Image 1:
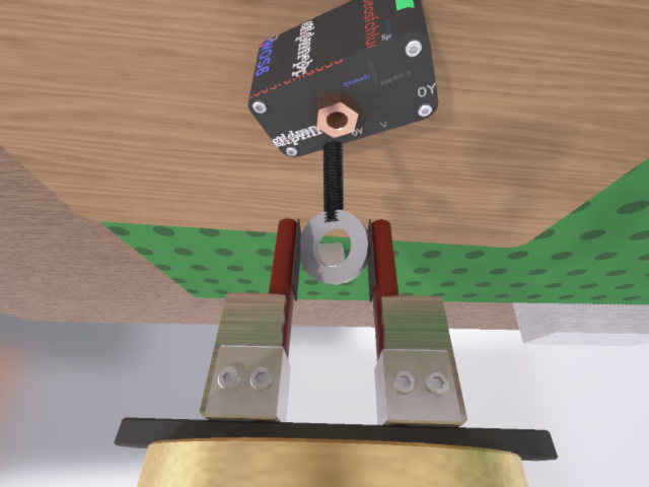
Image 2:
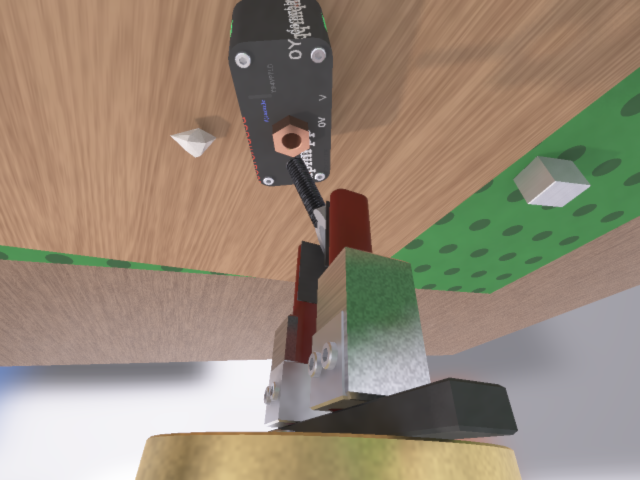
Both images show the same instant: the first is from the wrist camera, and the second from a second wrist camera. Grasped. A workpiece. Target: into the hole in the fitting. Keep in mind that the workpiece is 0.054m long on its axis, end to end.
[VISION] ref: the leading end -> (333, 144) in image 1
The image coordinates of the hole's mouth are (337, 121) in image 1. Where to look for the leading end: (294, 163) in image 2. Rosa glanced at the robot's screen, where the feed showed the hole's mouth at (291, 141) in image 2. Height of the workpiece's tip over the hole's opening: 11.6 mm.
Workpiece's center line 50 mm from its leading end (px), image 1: (334, 273)
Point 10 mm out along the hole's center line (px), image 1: (336, 139)
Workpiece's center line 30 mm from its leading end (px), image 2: (322, 219)
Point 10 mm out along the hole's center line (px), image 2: (293, 157)
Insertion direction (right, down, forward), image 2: [-0.11, -0.84, 0.54]
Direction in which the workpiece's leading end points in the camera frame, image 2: [-0.39, -0.82, 0.42]
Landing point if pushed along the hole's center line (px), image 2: (292, 144)
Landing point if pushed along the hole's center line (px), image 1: (333, 122)
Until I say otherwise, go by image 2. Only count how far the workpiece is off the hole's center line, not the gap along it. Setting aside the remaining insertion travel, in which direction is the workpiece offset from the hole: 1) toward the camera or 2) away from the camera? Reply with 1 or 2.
2
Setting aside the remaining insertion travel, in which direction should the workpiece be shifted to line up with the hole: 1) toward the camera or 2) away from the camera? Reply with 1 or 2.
1
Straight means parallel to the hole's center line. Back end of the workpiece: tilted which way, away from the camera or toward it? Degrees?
Away from the camera, 5°
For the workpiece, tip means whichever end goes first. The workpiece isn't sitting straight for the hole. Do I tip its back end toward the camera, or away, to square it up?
Toward
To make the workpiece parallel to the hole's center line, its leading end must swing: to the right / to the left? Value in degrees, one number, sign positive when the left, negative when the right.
-17
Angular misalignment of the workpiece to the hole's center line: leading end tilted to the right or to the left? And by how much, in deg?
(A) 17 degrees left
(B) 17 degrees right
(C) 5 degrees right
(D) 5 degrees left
A
